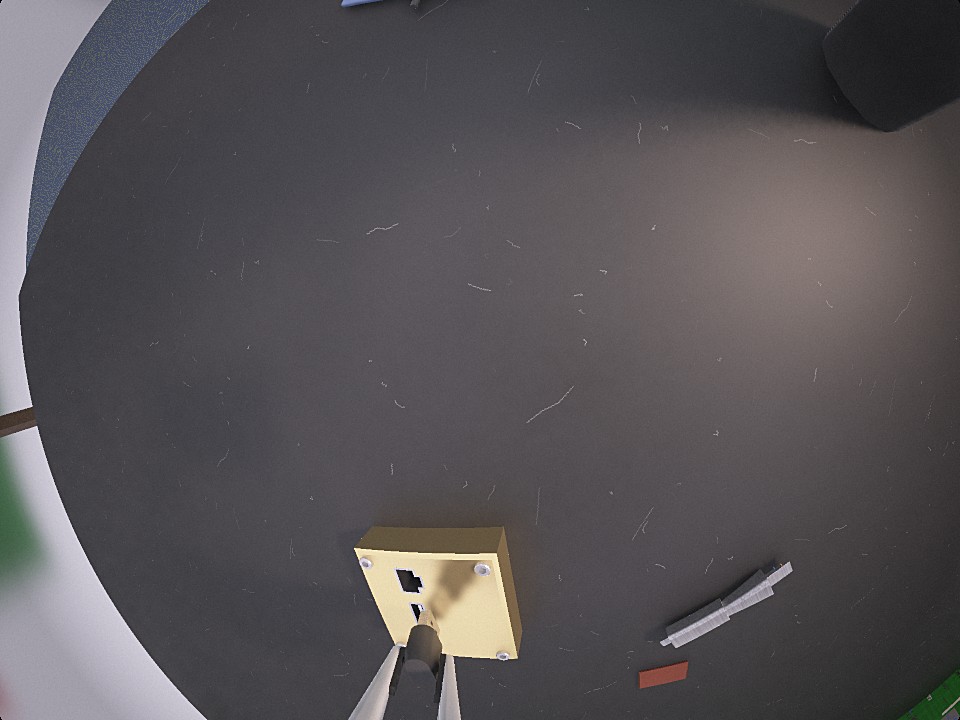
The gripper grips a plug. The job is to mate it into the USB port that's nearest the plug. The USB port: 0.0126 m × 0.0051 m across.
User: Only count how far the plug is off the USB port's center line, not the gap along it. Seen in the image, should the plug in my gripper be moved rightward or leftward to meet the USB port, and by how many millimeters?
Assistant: Leftward, 5.2 mm

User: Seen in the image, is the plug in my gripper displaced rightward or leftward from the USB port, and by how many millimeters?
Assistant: Rightward, 5.2 mm

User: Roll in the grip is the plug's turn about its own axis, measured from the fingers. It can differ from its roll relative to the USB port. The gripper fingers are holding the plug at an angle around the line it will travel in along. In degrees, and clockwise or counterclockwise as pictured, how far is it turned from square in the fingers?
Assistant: 25 degrees, counterclockwise

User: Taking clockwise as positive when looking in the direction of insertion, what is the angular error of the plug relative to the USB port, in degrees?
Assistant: -8°

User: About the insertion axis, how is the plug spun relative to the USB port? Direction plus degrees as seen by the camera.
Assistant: CCW 8°

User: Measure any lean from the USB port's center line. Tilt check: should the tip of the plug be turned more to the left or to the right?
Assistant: right

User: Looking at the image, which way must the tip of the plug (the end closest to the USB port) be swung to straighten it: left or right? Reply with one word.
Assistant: right

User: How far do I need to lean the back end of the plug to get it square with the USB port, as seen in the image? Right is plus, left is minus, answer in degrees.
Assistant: -7°

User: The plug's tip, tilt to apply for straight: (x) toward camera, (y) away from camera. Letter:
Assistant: x

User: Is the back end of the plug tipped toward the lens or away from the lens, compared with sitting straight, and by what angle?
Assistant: Toward the lens, 12°

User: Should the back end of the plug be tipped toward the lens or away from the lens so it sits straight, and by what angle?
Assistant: Away from the lens, 12°

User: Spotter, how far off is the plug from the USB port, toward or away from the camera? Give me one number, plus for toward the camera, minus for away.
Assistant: +2.1 mm

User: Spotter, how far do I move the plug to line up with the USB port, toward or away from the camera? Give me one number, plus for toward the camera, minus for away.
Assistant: -2.1 mm

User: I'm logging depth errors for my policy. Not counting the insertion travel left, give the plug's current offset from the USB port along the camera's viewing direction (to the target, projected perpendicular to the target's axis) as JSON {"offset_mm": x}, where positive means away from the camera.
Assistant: {"offset_mm": -2.1}
